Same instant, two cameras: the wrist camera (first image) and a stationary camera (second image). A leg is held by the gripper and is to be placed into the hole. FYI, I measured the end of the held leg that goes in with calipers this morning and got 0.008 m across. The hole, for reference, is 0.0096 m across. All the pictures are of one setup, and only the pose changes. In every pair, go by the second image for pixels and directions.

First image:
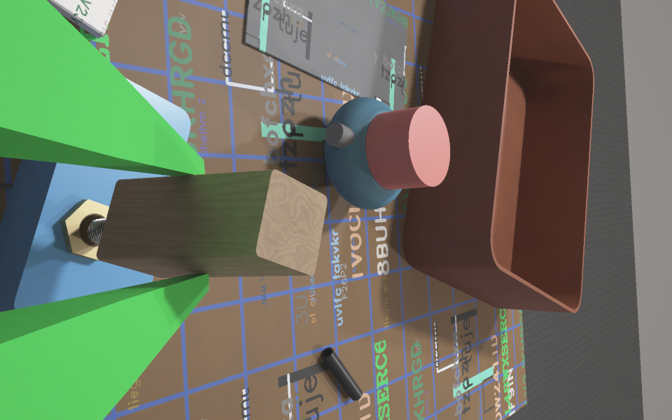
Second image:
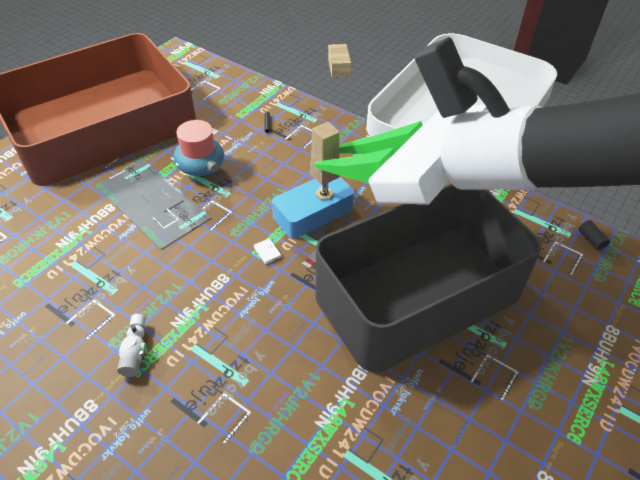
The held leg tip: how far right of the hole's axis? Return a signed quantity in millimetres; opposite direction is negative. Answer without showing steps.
0.1
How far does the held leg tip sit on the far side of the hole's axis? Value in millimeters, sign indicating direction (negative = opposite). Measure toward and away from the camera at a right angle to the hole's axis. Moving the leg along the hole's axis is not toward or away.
0.5
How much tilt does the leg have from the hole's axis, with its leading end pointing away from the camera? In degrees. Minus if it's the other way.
0

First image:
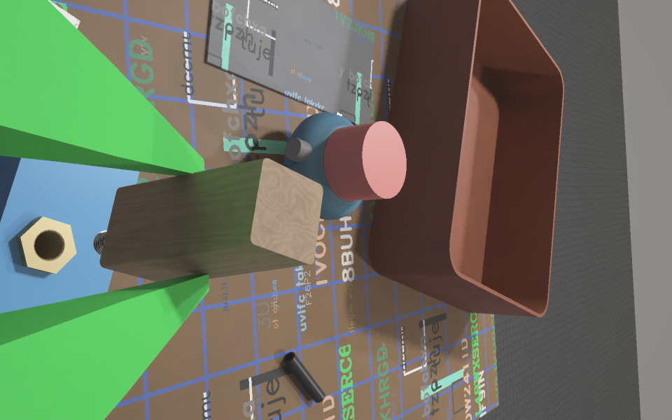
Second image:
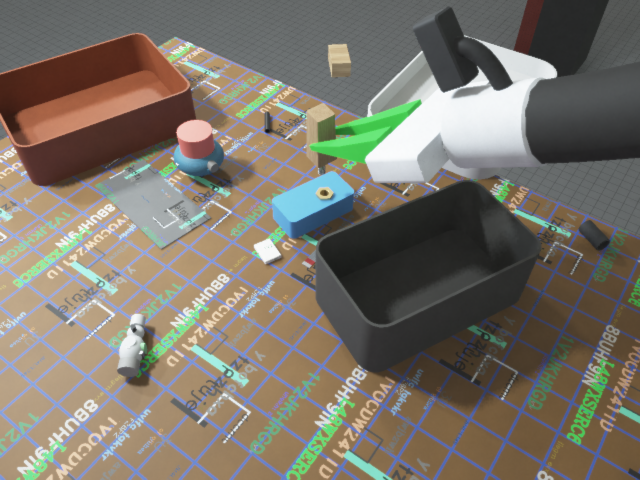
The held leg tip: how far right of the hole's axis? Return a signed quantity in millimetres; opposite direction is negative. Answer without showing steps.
-3.3
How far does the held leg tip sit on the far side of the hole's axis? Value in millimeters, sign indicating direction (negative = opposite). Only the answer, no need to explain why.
2.3
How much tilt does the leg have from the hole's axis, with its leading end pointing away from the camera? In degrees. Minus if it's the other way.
5

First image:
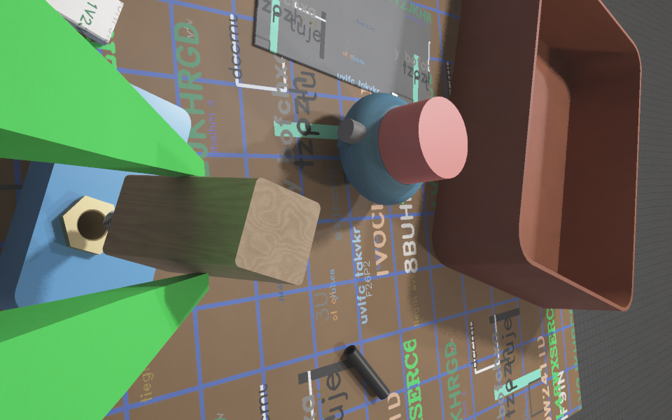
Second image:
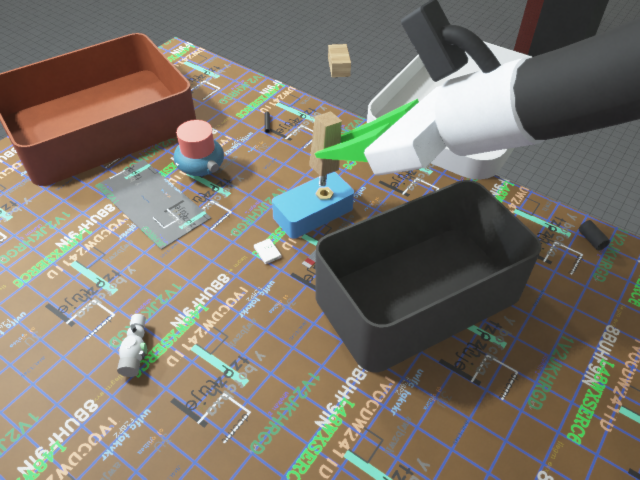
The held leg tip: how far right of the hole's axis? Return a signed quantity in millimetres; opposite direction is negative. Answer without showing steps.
-2.2
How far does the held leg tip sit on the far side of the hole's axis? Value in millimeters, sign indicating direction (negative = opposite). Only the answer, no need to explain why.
1.5
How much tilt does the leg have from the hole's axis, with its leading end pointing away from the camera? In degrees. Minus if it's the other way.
-4

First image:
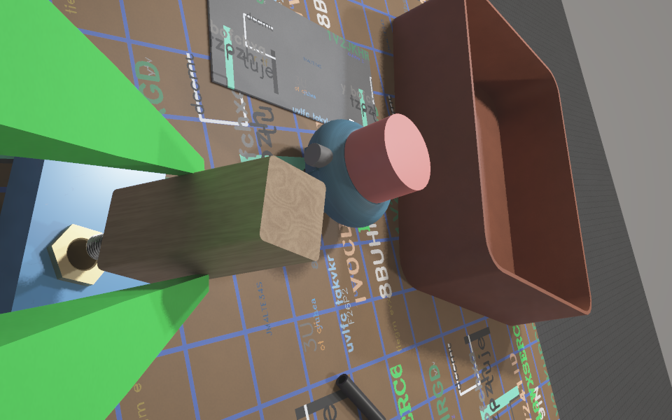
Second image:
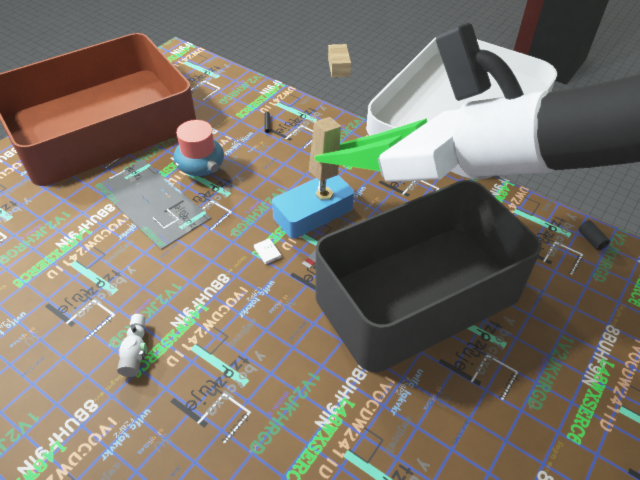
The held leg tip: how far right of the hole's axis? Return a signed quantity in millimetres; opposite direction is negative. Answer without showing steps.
-2.8
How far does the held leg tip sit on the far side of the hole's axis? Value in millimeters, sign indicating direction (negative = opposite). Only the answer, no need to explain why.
0.7
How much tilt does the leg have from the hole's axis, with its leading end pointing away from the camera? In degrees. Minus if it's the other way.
-6

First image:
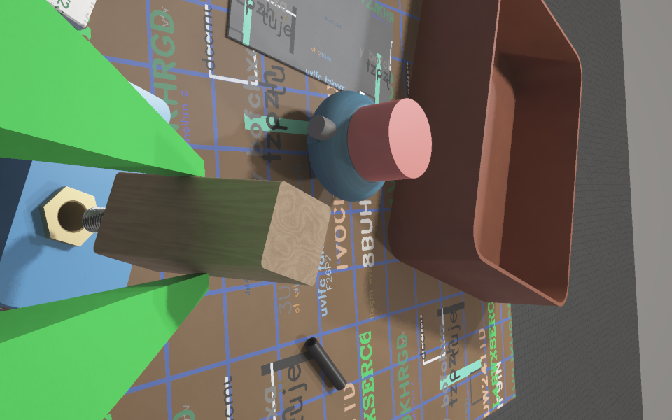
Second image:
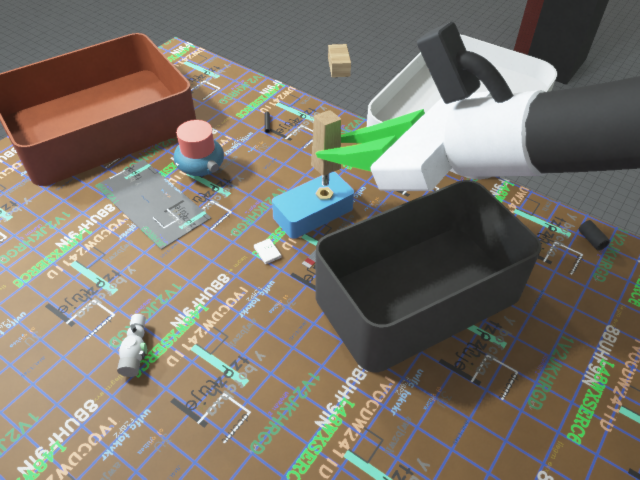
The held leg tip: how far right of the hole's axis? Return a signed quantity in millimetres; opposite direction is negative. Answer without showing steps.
0.8
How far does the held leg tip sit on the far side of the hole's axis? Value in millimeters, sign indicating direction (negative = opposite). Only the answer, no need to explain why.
1.2
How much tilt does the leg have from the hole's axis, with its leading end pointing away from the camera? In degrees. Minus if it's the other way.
-5

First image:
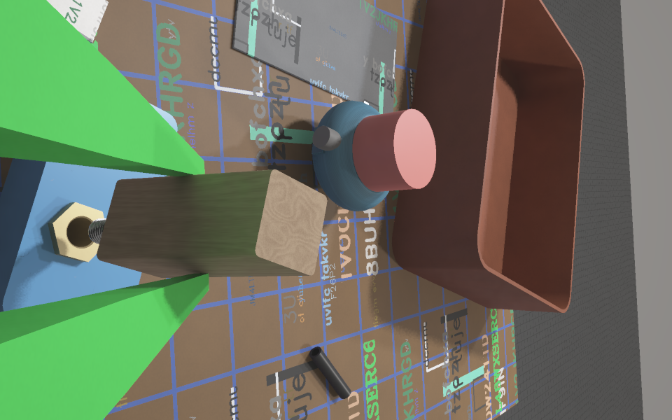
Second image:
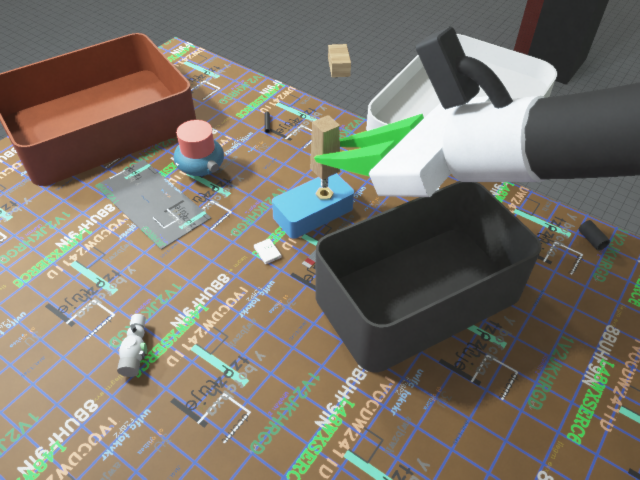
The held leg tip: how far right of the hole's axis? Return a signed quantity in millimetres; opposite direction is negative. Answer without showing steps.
0.0
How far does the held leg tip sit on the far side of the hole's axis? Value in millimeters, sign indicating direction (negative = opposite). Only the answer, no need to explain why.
0.0
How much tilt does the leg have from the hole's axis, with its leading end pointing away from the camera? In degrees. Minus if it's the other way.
0
